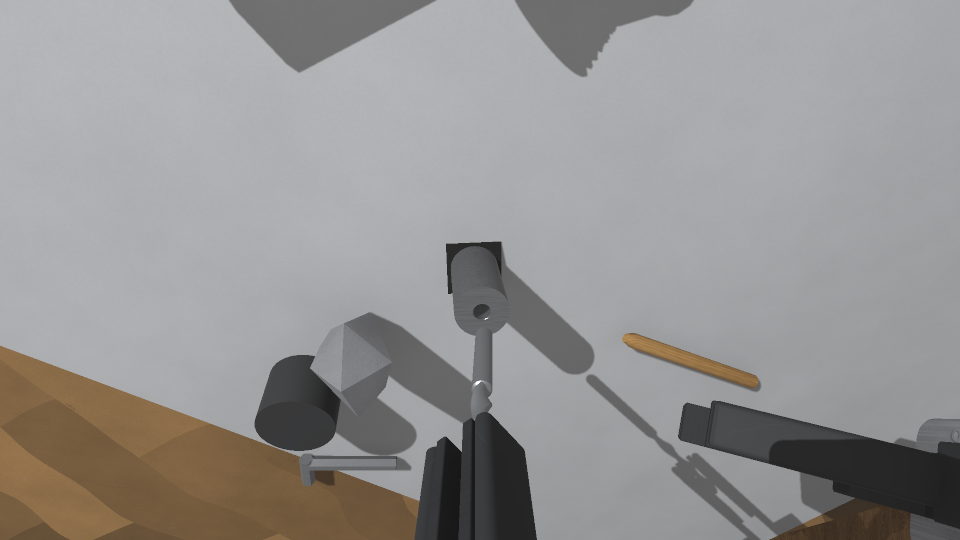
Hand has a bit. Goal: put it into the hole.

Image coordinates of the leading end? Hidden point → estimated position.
(483, 334)
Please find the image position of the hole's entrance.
(482, 312)
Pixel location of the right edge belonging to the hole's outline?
(490, 310)
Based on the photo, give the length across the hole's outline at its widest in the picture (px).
18 px
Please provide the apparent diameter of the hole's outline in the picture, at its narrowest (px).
15 px
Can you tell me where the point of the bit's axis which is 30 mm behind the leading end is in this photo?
(482, 384)
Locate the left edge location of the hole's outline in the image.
(473, 313)
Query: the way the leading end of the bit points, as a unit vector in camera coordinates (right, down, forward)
[0.03, -0.32, 0.95]
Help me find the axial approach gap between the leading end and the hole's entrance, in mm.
7.1 mm
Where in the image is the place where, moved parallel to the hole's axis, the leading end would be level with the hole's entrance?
(482, 323)
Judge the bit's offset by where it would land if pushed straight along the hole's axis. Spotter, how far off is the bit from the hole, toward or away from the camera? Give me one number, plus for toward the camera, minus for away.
-4.0 mm
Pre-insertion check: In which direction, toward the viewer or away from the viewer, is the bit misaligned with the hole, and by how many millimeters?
Away from the viewer, 4.0 mm
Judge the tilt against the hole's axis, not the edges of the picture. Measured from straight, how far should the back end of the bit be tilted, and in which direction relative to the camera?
7°, away from the camera
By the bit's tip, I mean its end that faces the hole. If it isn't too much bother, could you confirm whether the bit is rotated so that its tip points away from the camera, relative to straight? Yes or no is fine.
Yes
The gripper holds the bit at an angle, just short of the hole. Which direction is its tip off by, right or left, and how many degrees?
Right, 5 degrees
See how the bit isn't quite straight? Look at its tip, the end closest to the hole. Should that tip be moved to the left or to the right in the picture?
Left
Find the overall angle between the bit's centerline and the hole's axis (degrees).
8 degrees
